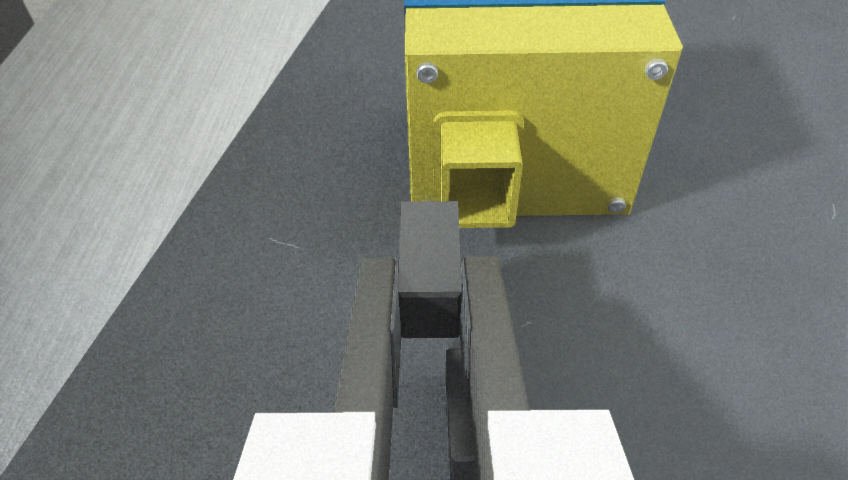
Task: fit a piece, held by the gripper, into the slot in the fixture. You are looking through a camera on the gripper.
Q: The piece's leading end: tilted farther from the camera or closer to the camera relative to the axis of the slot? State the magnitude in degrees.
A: 0°
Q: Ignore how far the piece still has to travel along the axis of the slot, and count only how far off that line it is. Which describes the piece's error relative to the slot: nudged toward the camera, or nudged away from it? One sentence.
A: It's nudged toward the camera.
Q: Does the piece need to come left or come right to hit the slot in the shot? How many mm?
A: Right, 13.3 mm
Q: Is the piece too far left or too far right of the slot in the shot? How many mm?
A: Left, 13.3 mm
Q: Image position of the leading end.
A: (429, 223)
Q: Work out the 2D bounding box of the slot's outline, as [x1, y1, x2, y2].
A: [448, 167, 515, 223]
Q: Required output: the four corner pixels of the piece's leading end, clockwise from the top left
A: (405, 201), (454, 201), (453, 244), (407, 244)
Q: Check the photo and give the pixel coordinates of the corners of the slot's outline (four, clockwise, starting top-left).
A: (449, 168), (515, 167), (508, 222), (448, 223)
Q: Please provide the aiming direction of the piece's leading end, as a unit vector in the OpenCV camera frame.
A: [0.00, -0.76, 0.66]
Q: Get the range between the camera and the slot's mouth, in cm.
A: 17.8 cm
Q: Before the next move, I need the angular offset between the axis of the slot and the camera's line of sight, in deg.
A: 46°
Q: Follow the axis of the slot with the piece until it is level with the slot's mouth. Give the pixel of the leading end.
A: (429, 190)
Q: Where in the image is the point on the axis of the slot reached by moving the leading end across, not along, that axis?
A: (483, 229)
